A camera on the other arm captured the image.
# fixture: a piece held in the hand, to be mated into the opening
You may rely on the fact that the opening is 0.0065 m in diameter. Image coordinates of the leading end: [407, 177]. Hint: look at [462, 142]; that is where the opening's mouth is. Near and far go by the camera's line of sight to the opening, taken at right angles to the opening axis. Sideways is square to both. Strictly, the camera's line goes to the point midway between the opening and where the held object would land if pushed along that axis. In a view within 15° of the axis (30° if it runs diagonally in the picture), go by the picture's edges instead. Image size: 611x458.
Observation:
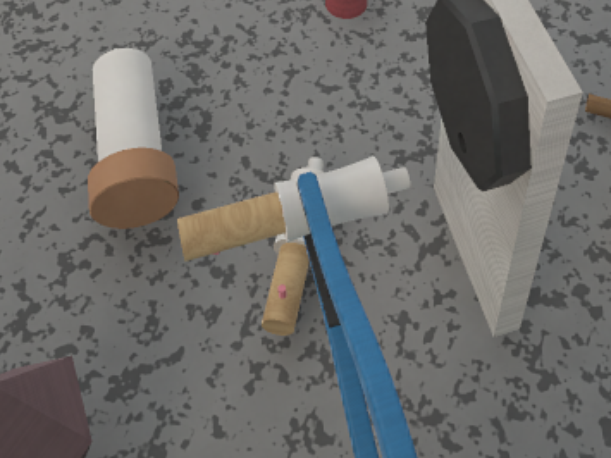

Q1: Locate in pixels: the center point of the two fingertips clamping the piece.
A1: [306, 196]
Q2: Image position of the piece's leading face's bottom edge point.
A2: [409, 187]
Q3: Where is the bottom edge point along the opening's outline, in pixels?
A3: [465, 153]
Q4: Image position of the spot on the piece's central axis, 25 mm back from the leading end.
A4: [324, 200]
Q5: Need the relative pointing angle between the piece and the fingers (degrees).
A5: 90.0
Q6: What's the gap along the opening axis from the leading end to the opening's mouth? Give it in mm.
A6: 19.7 mm
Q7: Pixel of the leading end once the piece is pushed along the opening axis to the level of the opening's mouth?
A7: [469, 159]
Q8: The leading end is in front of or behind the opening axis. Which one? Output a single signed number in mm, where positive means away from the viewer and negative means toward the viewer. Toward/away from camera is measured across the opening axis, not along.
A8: -2.8
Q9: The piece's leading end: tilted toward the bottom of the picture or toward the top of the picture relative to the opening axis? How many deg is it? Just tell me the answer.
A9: 0.0°
